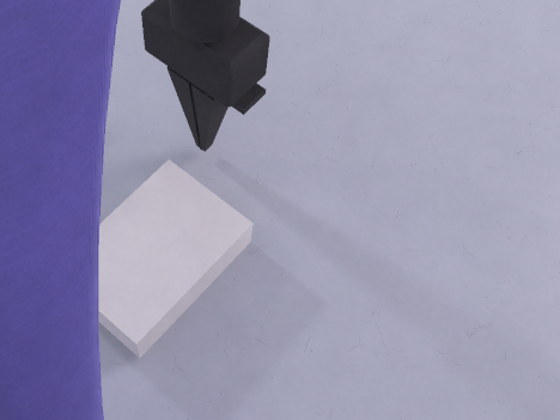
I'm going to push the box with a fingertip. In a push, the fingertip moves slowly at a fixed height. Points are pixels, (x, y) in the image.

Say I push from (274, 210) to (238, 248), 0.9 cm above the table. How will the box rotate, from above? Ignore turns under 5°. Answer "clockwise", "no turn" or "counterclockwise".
clockwise
